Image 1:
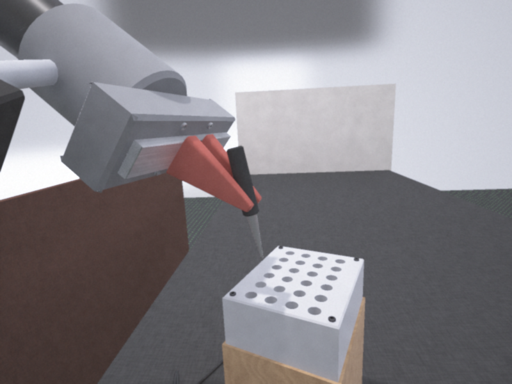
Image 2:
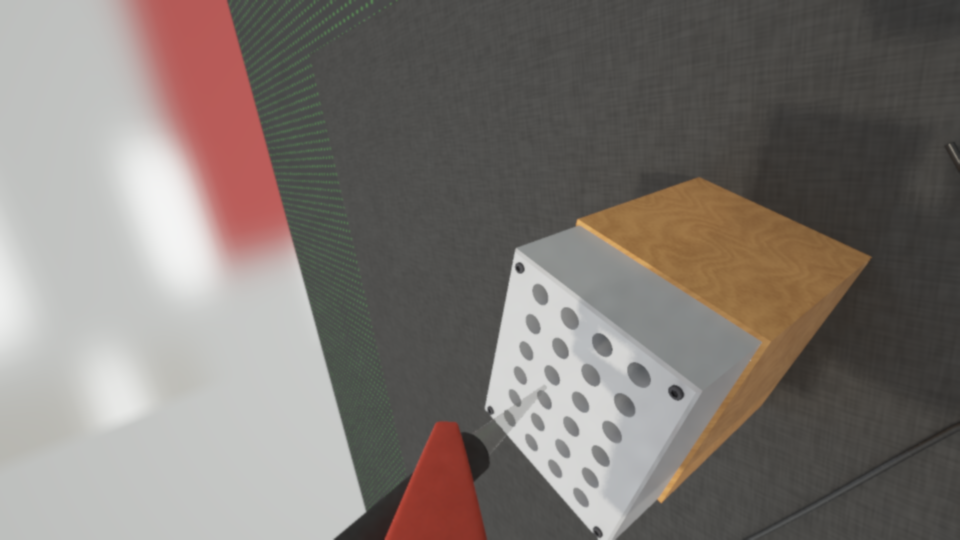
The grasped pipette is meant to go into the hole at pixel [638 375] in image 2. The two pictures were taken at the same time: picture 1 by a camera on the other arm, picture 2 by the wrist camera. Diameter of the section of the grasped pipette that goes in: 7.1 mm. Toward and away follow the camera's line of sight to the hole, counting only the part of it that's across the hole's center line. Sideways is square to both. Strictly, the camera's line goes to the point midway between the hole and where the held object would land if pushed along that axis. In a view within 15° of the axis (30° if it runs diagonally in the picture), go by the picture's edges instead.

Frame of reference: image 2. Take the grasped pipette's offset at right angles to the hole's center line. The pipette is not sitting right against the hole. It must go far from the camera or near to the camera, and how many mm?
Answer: Near to the camera, by 2 mm.

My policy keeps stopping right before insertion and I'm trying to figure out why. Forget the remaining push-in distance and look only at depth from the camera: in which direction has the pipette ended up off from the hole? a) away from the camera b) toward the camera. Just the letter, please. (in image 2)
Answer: a

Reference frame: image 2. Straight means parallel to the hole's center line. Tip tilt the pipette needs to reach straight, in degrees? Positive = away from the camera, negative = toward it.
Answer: -7°

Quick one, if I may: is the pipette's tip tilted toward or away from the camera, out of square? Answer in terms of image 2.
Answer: Away
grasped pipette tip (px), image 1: [262, 258]
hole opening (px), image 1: [251, 295]
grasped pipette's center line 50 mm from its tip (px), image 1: [244, 185]
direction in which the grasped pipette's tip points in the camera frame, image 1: [0.23, 0.96, 0.18]
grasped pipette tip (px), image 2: [544, 386]
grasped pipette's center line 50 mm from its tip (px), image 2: [419, 499]
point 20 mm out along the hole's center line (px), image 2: [598, 402]
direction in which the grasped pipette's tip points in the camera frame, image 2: [0.65, -0.33, 0.68]
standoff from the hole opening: 3.2 cm
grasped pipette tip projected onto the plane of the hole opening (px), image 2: [612, 345]
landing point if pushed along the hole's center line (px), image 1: [264, 300]
